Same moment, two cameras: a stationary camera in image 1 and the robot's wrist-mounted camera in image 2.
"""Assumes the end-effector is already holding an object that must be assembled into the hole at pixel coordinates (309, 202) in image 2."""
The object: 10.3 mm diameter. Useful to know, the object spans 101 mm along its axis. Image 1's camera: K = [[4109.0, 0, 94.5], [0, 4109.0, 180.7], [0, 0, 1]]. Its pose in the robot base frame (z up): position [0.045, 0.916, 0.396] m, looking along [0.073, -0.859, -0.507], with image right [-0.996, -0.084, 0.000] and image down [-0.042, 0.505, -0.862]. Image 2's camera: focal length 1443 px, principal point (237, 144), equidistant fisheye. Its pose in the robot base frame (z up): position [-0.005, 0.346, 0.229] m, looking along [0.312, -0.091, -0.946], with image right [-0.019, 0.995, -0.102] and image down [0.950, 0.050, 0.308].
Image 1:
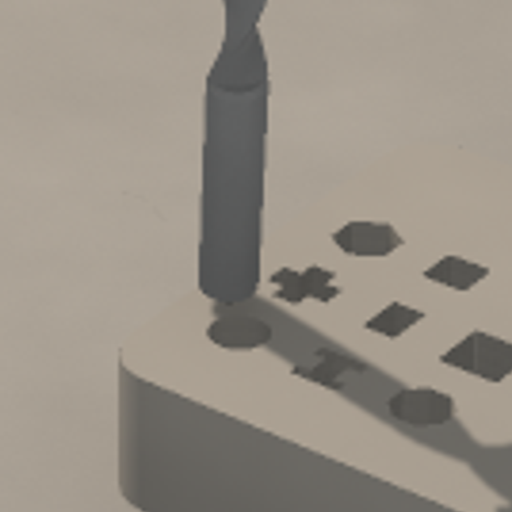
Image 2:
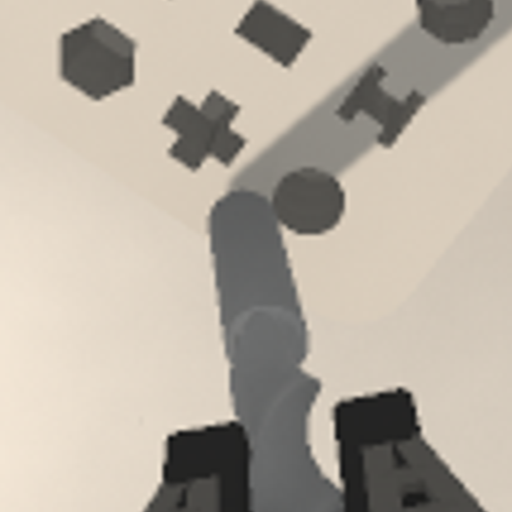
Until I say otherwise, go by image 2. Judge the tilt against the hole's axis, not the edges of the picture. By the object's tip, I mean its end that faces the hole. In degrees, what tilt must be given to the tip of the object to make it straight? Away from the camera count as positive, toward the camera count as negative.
-3.2°
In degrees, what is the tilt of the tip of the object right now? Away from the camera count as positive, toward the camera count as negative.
+3.2°
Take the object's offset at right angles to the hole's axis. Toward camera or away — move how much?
4.1 mm toward the camera.
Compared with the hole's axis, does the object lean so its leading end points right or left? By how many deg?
left, 9.1°
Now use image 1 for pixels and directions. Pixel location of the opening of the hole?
(239, 332)
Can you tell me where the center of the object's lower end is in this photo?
(228, 286)
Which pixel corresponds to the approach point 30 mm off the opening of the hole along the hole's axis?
(242, 177)
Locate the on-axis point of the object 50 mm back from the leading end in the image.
(238, 54)
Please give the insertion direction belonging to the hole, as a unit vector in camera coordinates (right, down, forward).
[0.00, 0.86, 0.51]
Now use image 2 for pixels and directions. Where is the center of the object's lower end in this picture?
(242, 220)
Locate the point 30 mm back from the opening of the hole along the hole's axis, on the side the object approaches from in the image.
(296, 281)
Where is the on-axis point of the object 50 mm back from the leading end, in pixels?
(271, 364)
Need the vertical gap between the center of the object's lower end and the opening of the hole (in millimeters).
2.8 mm
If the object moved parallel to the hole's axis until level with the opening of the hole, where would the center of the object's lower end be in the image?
(244, 213)
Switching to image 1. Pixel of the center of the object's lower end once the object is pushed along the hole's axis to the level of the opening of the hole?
(228, 301)
